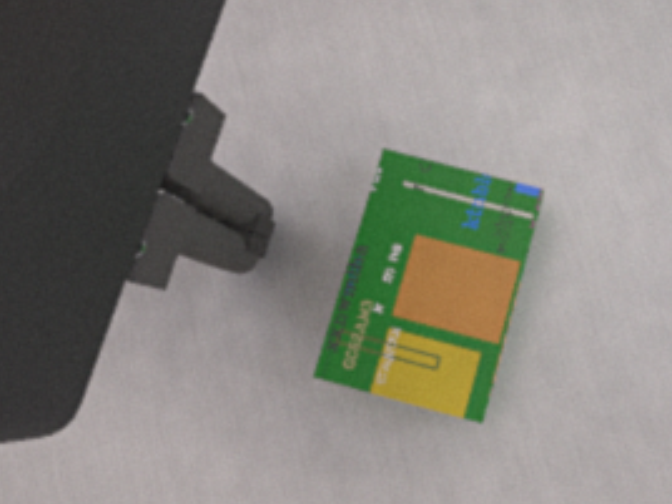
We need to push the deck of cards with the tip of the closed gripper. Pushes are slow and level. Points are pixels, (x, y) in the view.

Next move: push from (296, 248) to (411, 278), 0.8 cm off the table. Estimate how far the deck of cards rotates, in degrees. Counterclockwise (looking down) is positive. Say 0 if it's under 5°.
0
